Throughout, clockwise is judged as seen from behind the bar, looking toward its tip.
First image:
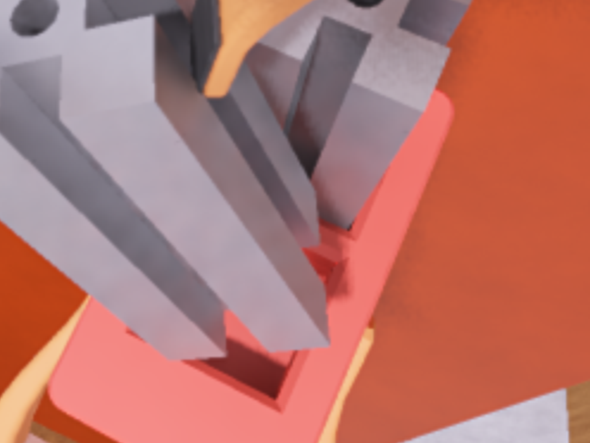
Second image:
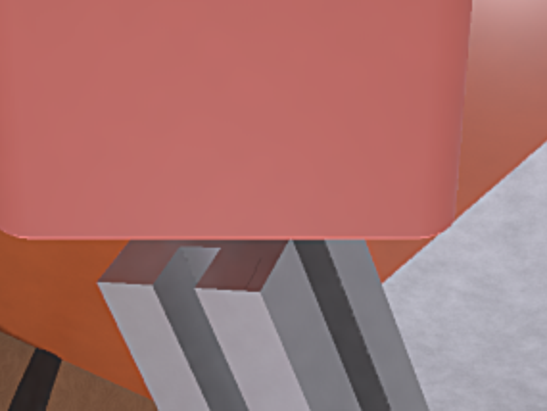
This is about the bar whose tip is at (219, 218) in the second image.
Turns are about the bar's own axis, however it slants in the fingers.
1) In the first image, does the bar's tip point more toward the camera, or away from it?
Away
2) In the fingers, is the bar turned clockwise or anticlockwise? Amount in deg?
3° clockwise
